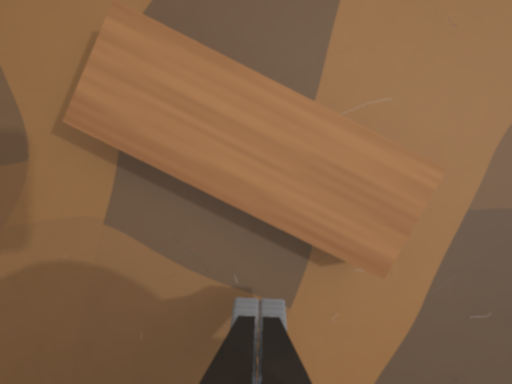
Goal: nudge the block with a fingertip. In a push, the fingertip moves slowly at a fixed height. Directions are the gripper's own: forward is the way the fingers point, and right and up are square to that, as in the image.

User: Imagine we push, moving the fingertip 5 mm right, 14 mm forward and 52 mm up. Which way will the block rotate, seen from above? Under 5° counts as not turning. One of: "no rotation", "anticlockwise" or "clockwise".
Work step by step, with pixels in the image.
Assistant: The push goes from (259, 307) to (281, 133).
In the image, it goes mostly up.
The center of mass is at (254, 145).
The push's line passes right of the center of mass.
Pushing up, right of the center of mass, turns it counterclockwise.
Answer: anticlockwise
